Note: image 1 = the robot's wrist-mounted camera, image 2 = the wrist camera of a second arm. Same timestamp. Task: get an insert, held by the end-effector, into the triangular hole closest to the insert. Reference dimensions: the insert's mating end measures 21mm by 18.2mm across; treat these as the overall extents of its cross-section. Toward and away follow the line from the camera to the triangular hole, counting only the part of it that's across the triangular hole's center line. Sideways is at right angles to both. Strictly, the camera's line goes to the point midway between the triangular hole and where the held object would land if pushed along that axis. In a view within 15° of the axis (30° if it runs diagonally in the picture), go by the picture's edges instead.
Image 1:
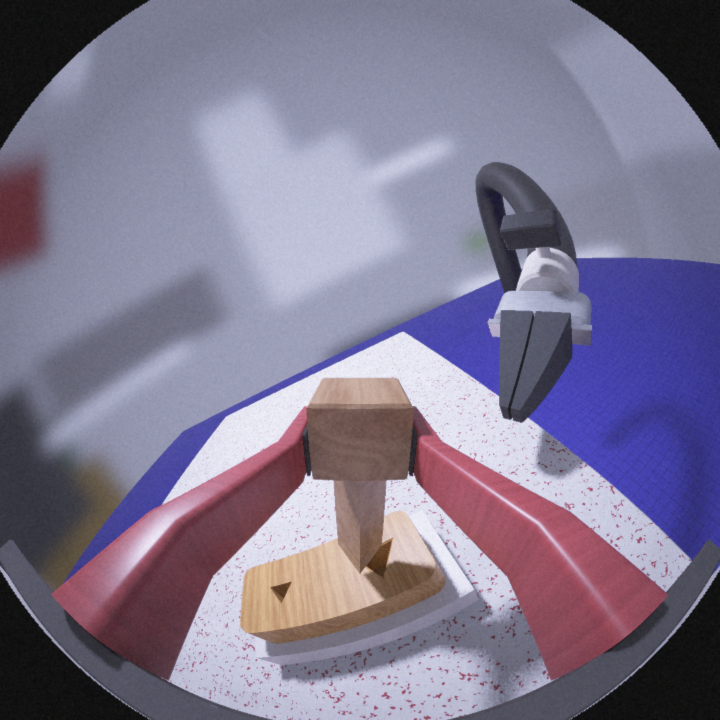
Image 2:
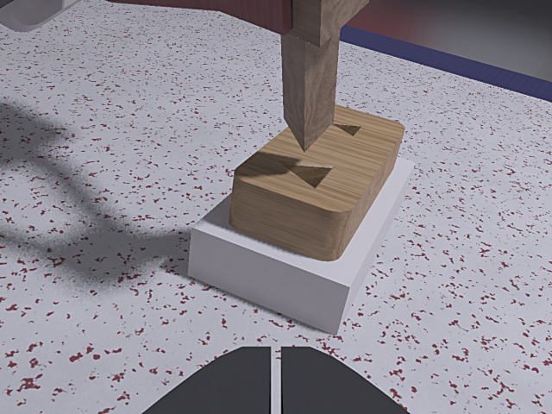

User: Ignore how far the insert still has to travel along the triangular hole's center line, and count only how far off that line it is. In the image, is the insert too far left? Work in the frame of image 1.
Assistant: Yes
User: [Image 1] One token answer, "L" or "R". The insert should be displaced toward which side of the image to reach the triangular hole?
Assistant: R
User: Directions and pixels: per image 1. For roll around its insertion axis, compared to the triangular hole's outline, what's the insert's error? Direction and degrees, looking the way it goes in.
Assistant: Clockwise 13°
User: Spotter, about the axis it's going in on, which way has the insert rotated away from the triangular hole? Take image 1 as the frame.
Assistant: Clockwise
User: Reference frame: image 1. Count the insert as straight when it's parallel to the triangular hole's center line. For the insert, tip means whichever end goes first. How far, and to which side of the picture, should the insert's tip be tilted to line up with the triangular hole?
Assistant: 24° to the right
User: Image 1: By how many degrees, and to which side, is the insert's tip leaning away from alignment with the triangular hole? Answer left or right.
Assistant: 24 degrees, left
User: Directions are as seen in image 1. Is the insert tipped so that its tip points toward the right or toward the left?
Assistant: Its tip points toward the left.
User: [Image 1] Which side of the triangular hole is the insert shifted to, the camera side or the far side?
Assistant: The camera side, 4 mm.
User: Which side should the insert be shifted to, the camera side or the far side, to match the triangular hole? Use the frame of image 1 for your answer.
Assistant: The far side, 4 mm.
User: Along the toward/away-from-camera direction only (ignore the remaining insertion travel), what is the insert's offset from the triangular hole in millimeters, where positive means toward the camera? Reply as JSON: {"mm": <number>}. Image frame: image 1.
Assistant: {"mm": 4}
